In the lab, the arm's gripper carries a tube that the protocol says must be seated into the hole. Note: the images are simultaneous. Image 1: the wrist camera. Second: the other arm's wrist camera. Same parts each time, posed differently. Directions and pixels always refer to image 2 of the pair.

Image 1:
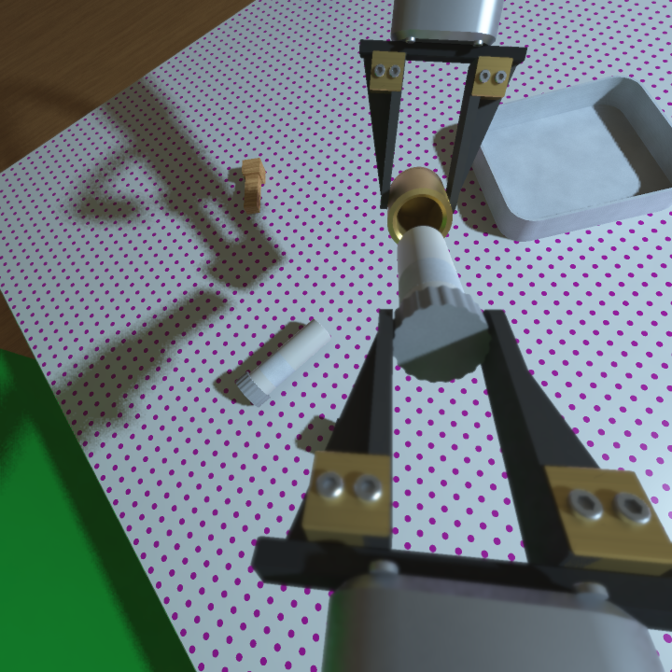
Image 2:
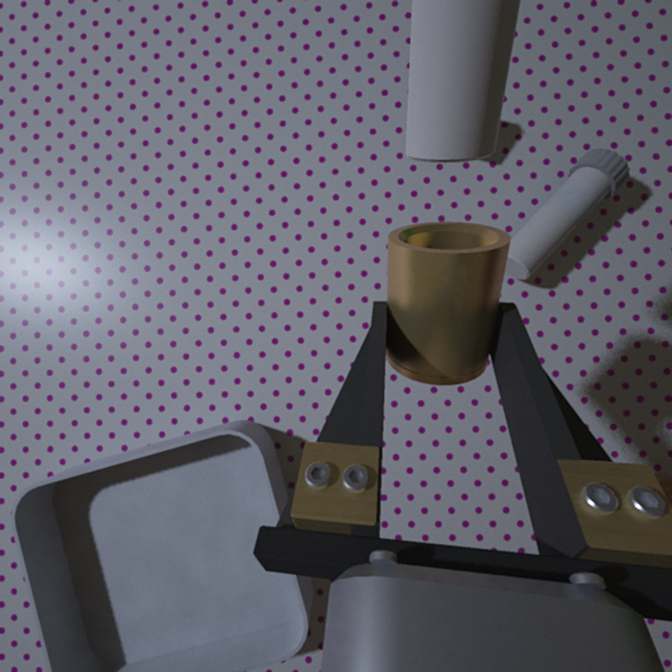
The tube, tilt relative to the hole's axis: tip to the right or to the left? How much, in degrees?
left, 1 deg

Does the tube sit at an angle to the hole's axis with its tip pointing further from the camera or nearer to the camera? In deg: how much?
further, 5 deg

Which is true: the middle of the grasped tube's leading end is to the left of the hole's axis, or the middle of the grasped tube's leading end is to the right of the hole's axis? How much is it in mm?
left, 1.7 mm

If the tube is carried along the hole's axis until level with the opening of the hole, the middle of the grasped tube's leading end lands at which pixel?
(442, 230)

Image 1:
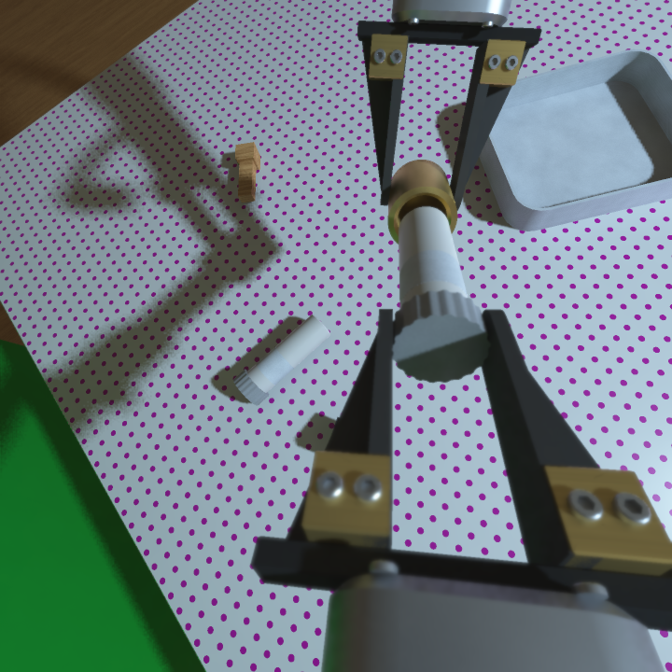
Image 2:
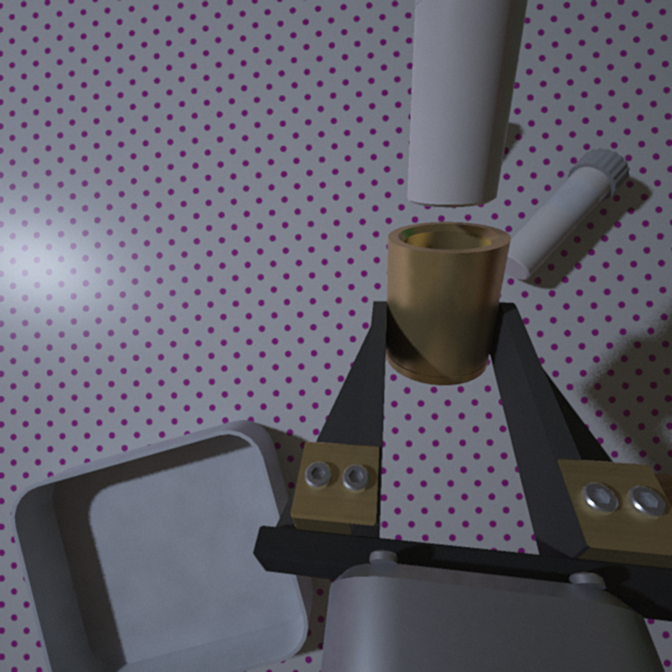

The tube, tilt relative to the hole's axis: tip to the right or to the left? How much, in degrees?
0 deg

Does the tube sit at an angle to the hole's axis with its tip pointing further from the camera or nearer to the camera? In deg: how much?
0 deg

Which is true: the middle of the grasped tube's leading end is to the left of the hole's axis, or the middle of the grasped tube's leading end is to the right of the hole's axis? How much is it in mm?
0.0 mm

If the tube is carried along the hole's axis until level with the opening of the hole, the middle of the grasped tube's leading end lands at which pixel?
(447, 235)
